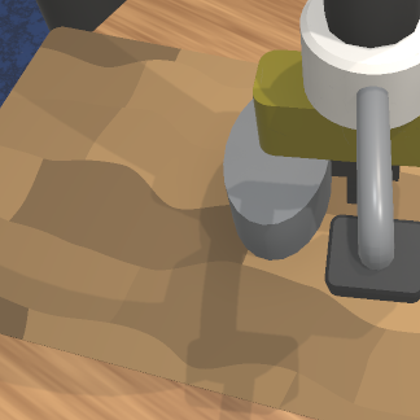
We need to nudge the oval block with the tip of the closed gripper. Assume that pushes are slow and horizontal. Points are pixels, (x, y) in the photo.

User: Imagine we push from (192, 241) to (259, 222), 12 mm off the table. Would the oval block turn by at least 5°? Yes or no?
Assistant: Yes
